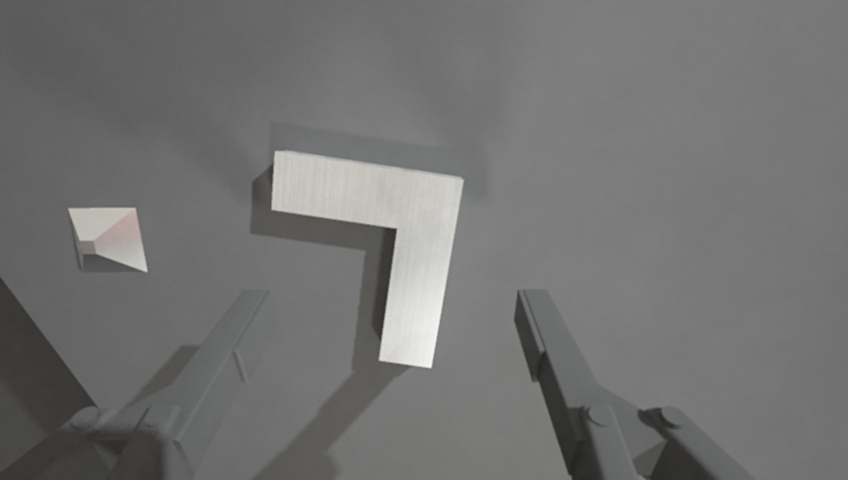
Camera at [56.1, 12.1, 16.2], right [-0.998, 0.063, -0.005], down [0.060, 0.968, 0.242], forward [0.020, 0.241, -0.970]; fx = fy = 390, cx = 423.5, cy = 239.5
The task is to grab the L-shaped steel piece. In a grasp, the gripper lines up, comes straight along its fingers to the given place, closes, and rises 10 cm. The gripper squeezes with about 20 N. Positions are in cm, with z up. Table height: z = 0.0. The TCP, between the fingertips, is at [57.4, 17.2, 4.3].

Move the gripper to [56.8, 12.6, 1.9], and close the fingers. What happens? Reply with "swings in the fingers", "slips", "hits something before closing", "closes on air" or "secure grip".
closes on air
